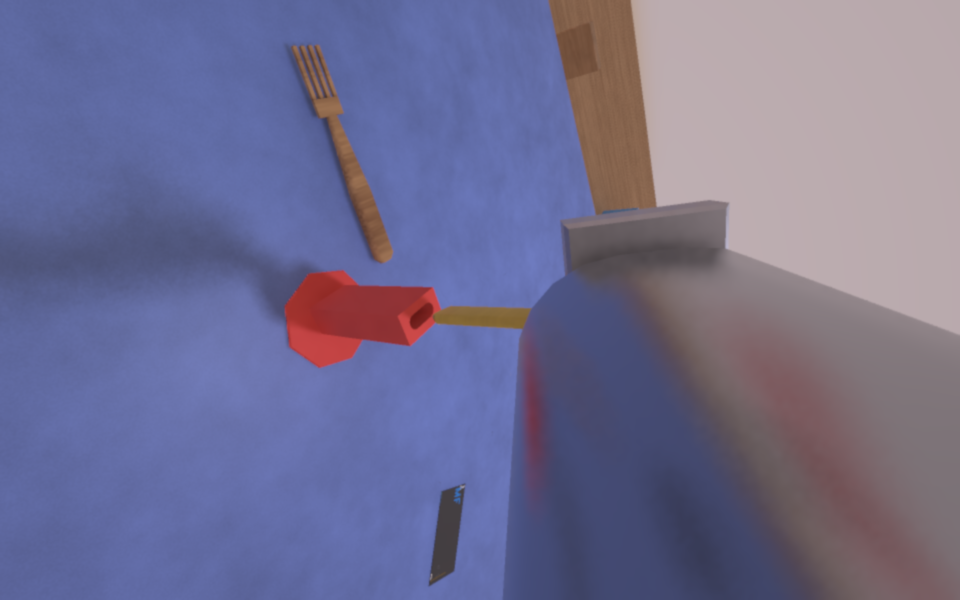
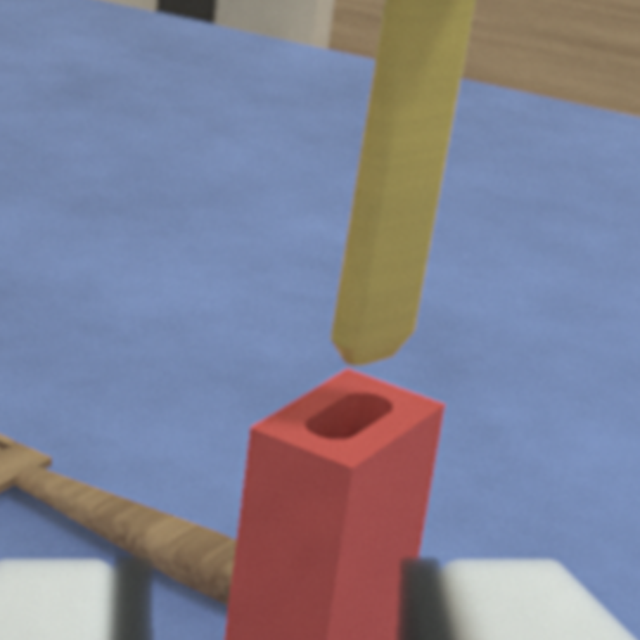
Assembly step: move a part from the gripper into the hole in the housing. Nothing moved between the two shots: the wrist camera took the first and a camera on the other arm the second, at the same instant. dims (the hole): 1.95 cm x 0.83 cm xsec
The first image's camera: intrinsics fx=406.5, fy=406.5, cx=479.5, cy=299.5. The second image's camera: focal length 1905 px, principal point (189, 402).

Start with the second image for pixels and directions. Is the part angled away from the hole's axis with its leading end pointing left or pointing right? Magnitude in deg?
1.1° left

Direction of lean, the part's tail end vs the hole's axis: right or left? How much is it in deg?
1.1° right

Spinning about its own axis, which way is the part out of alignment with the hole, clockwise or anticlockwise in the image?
It's out clockwise.

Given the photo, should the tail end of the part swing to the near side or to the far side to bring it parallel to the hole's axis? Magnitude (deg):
2.2° to the near side

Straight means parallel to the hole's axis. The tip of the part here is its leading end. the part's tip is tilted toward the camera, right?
yes

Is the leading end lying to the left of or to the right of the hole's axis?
Right

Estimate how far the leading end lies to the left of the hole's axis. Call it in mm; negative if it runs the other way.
-1.6

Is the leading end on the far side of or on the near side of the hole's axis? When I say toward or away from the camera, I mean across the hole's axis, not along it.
Far side

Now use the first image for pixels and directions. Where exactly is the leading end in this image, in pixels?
(438, 314)

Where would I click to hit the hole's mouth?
(422, 315)

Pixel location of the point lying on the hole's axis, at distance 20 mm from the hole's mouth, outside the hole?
(451, 318)

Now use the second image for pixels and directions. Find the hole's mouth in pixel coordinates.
(349, 415)

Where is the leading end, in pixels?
(368, 357)

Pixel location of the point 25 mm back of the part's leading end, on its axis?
(395, 205)

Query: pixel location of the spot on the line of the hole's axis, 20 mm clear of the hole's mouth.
(367, 298)

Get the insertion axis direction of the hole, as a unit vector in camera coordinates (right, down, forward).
[-0.09, 0.89, 0.45]

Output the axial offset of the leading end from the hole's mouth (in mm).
9.1

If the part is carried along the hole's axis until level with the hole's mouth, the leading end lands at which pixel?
(361, 410)

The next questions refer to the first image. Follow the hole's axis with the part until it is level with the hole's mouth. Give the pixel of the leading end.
(425, 313)

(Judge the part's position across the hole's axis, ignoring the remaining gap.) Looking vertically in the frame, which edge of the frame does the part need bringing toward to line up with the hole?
The bottom edge

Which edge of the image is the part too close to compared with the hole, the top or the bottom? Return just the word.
top
